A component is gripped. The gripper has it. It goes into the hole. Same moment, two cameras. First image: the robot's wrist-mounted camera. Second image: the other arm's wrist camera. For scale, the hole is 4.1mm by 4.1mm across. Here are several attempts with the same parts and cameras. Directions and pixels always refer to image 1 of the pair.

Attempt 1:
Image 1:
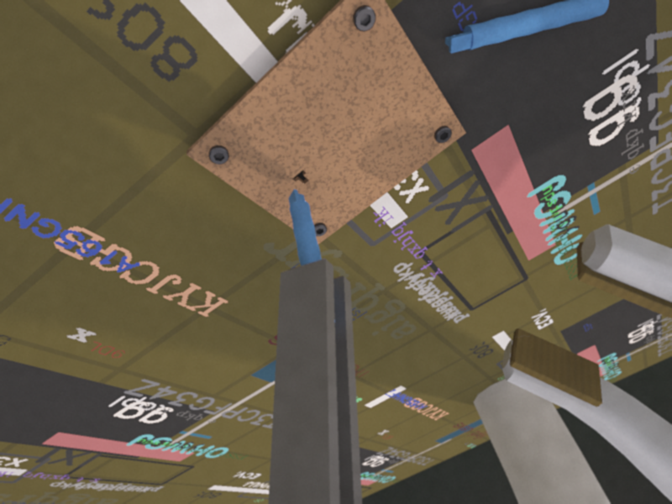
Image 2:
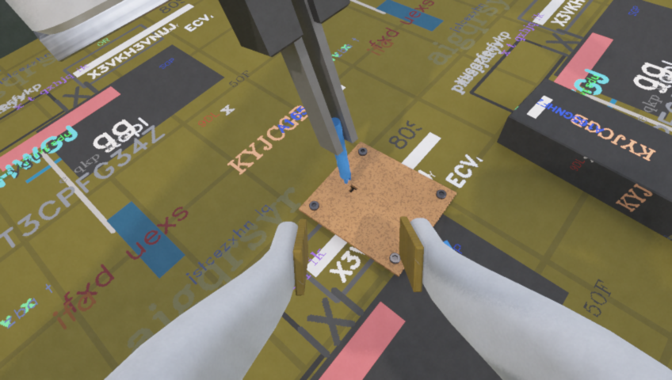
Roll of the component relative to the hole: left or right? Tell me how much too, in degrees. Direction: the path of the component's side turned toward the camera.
23° left
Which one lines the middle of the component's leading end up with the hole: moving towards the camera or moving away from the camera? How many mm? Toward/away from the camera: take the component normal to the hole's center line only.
1.4 mm towards
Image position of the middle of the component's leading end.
(296, 194)
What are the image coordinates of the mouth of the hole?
(302, 178)
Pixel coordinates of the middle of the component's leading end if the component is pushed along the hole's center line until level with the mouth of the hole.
(293, 185)
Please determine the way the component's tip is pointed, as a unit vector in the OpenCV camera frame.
[-0.20, -0.76, 0.62]

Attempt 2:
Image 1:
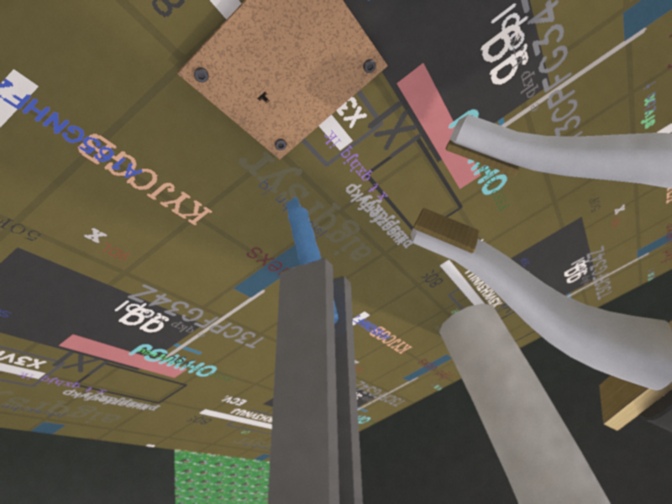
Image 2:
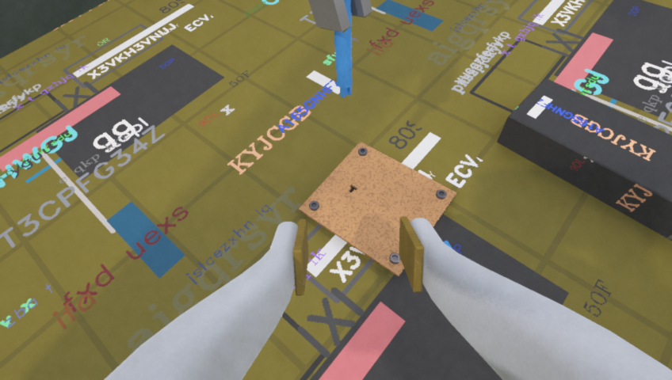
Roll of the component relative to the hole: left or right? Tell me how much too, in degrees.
1° right
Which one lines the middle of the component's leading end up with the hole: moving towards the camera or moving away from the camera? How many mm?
0.3 mm away
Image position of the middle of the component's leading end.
(294, 203)
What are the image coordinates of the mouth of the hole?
(264, 98)
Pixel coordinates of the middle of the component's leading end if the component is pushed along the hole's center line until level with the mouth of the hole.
(261, 98)
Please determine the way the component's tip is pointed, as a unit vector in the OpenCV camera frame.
[-0.23, -0.69, 0.68]

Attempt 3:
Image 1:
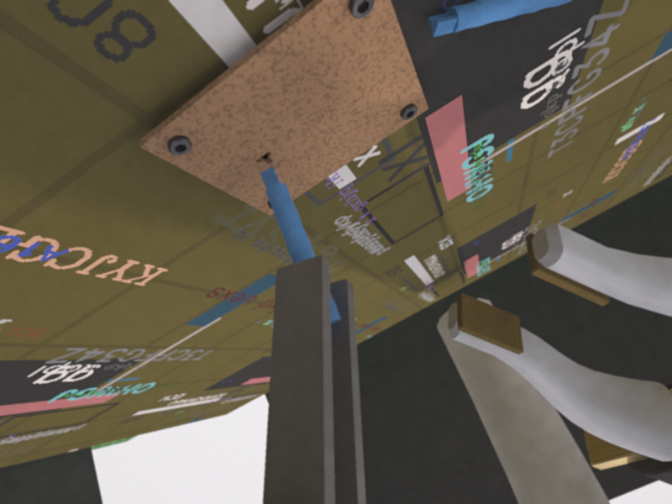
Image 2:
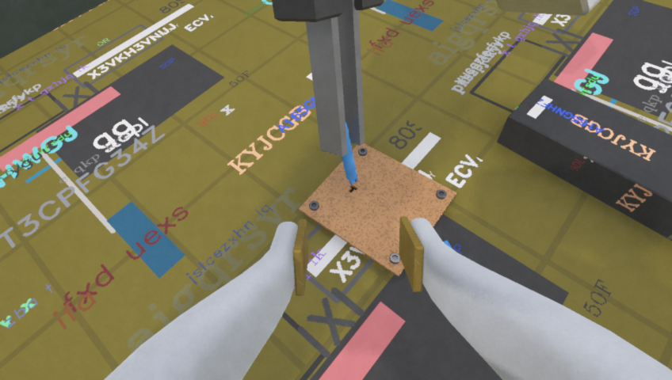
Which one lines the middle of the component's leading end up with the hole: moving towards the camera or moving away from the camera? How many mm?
1.2 mm away
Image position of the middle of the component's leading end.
(269, 172)
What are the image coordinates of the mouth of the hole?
(266, 159)
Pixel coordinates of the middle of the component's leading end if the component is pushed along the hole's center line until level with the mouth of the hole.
(262, 157)
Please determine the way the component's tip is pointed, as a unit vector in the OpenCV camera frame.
[-0.38, -0.88, 0.29]
